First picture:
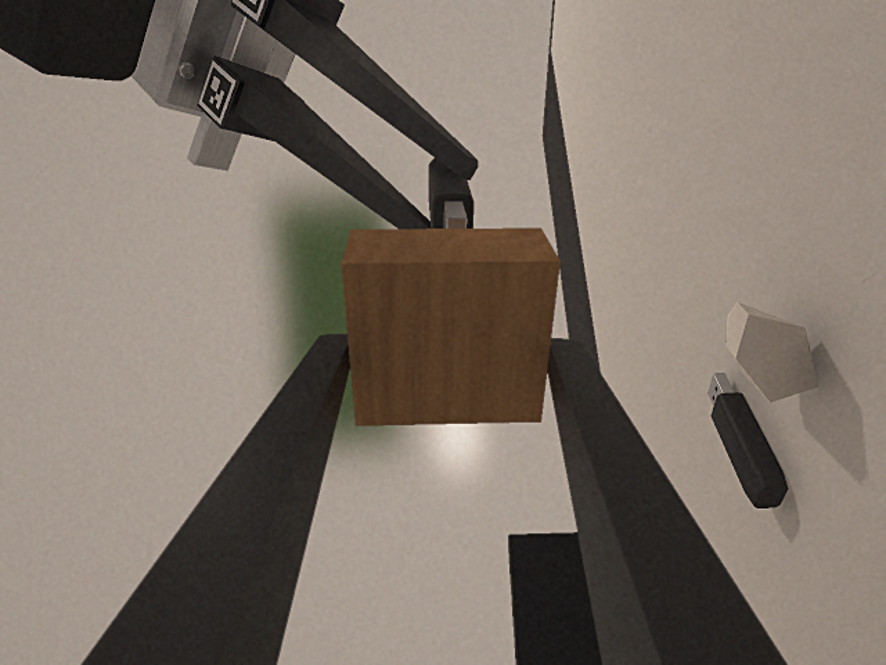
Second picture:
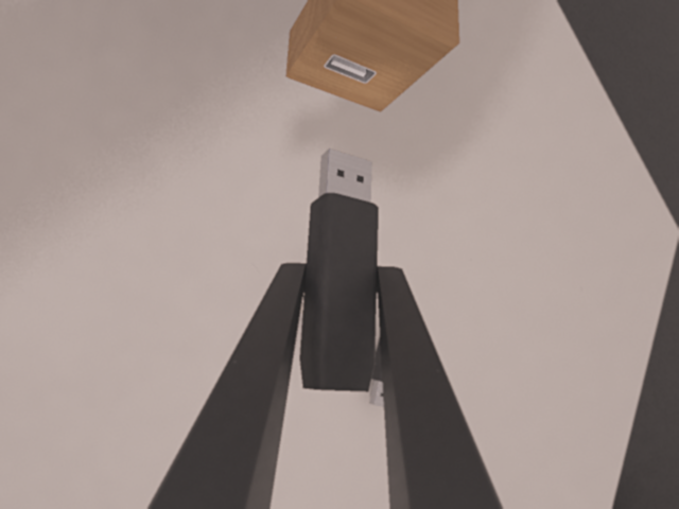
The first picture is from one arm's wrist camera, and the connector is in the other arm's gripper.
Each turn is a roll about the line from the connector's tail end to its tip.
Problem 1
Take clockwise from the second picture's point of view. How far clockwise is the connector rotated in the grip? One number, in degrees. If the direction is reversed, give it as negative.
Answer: 29

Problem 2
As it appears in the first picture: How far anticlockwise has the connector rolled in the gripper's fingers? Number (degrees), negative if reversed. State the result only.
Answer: 29
